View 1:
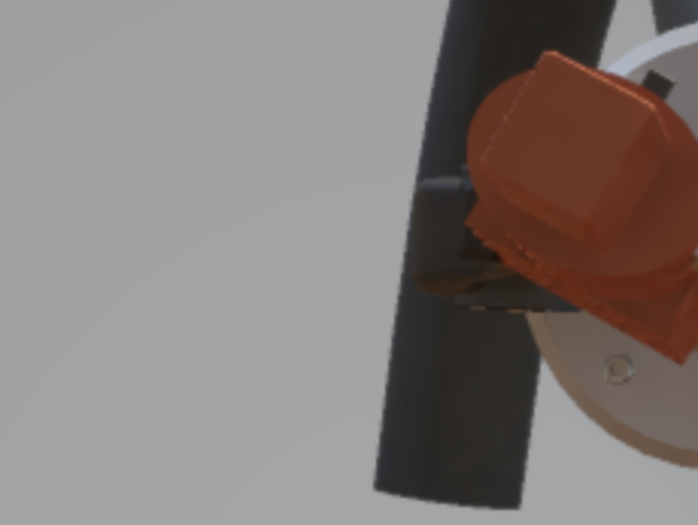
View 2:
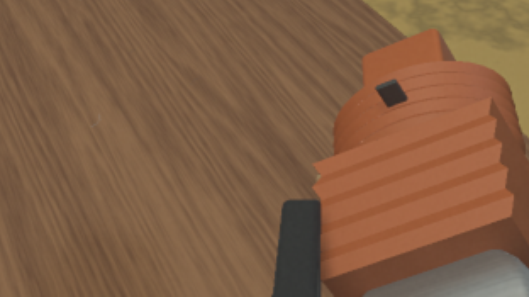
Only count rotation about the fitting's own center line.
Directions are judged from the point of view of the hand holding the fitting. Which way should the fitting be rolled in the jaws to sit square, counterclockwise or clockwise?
Clockwise
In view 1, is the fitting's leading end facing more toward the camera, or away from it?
Toward
